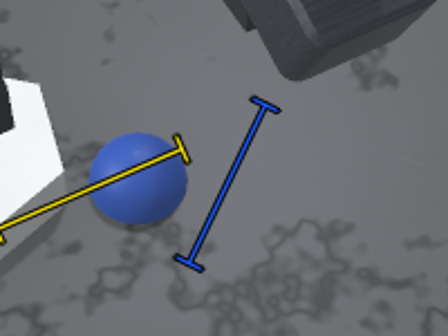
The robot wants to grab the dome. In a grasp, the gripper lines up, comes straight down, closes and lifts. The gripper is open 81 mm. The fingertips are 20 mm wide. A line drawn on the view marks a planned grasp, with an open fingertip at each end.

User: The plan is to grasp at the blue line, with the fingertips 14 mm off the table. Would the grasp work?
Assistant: No
